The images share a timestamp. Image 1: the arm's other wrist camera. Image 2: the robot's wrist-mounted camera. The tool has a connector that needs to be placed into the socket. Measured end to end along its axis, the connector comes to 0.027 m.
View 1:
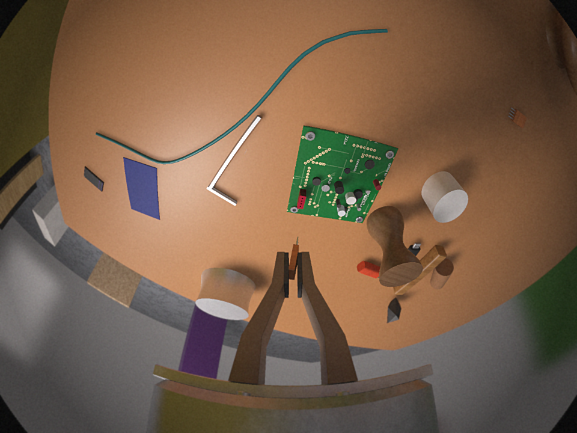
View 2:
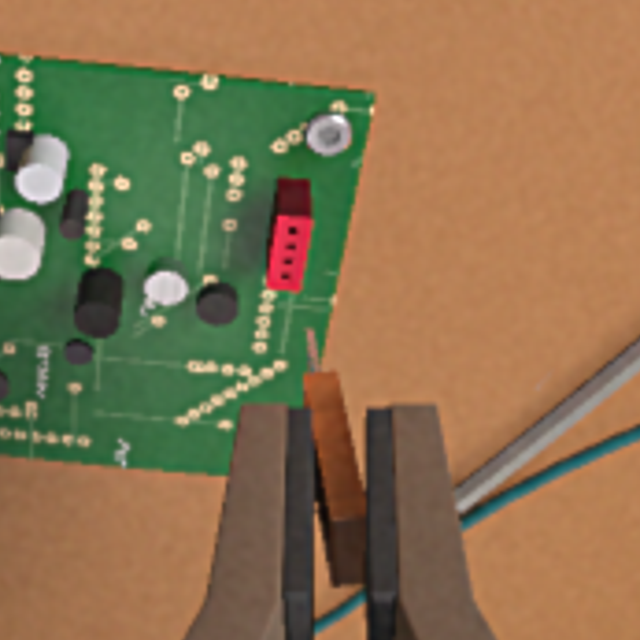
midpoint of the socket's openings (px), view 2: [289, 254]
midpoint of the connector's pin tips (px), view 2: [310, 356]
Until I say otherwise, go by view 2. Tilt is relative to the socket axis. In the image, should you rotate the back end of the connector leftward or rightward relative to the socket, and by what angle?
Leftward, 6°
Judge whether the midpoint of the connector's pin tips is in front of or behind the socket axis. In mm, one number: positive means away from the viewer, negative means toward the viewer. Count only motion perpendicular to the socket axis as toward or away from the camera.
-8.8
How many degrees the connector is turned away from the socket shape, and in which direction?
9° counterclockwise
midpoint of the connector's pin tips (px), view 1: [297, 240]
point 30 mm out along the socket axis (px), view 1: [300, 233]
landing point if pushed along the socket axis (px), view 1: [298, 211]
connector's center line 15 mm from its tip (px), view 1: [294, 258]
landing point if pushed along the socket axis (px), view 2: [301, 199]
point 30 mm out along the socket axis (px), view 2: [295, 421]
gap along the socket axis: 28.9 mm
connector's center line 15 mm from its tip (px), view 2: [330, 460]
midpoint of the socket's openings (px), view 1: [301, 202]
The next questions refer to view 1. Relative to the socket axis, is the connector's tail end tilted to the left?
yes
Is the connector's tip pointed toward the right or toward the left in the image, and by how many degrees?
Toward the right, 6°
